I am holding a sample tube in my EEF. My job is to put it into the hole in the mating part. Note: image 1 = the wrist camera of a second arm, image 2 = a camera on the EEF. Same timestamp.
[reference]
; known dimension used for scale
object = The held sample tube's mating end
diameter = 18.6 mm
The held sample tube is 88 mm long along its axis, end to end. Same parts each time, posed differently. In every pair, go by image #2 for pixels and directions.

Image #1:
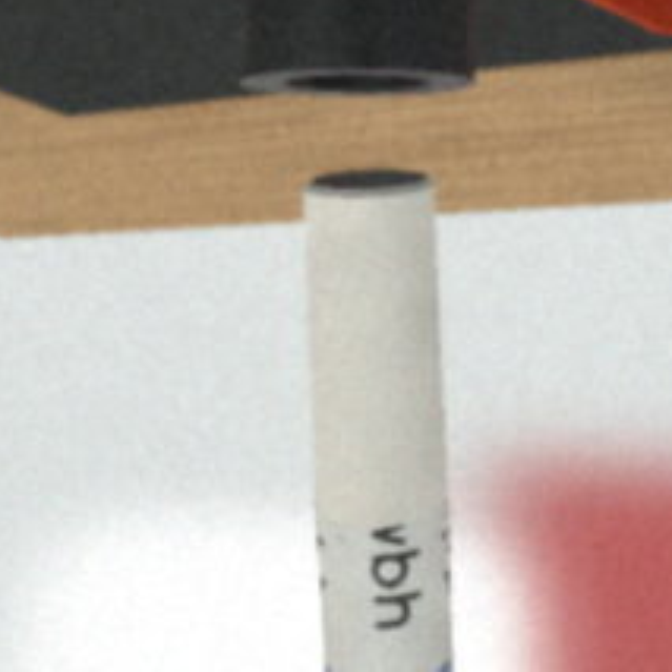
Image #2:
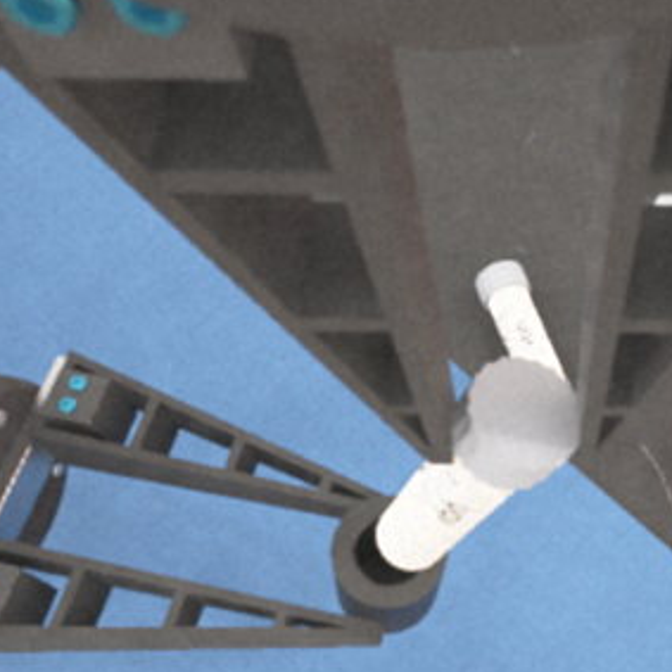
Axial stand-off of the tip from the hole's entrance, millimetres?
13 mm

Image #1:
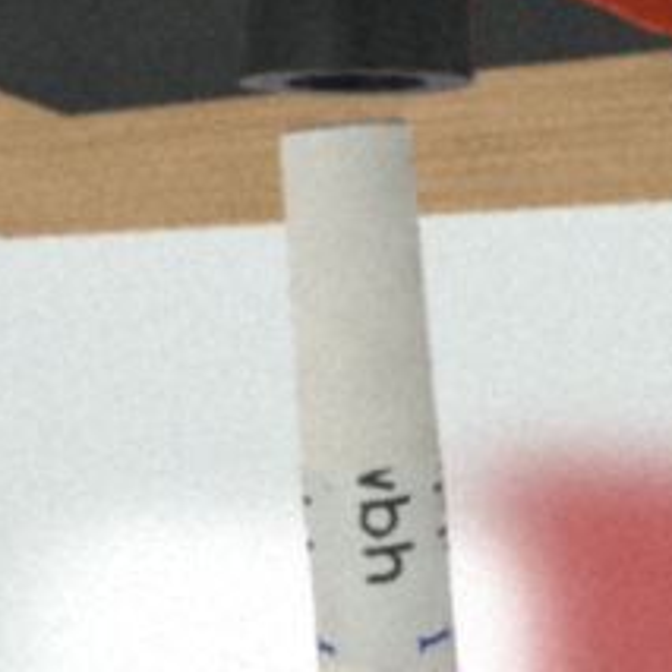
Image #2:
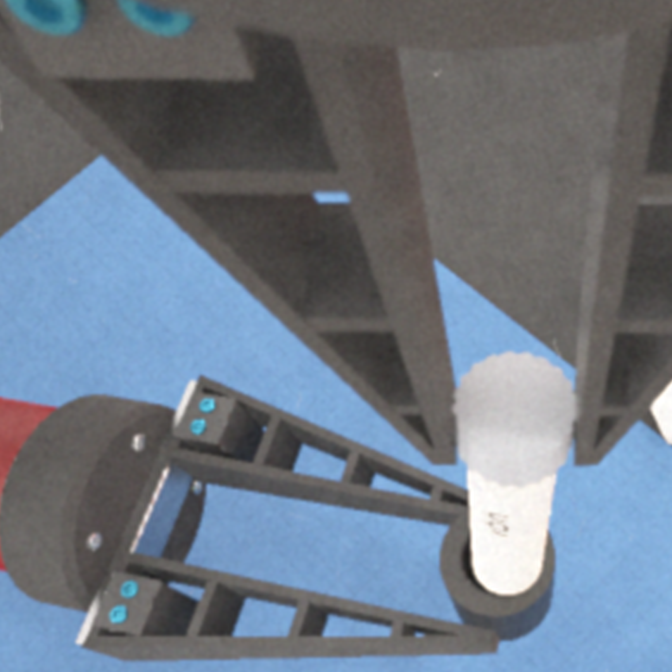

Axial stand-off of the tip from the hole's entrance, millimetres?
5 mm

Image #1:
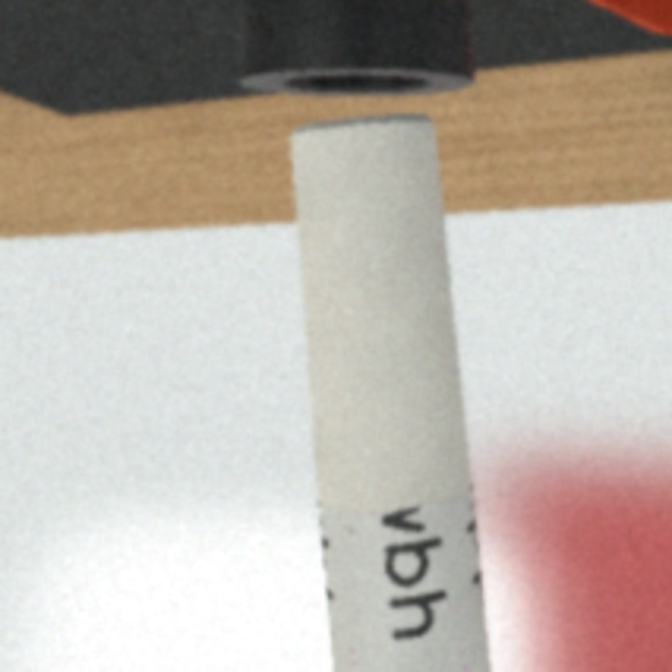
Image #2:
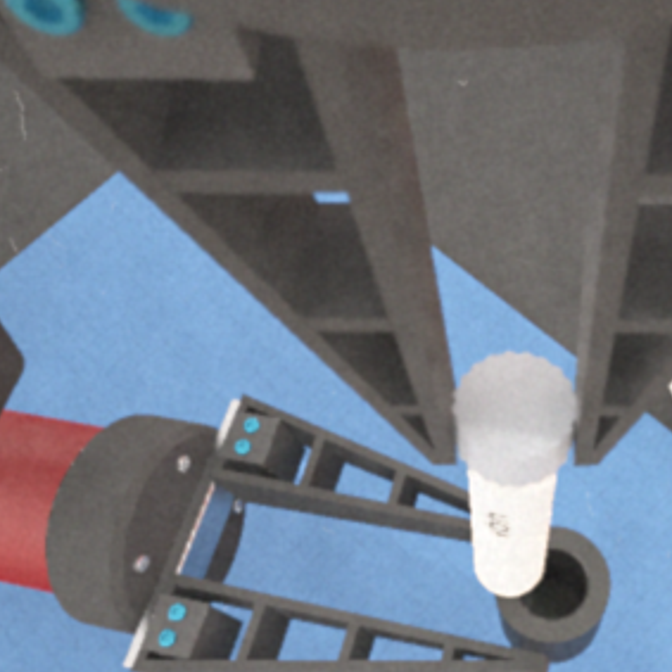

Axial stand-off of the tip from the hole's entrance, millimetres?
6 mm
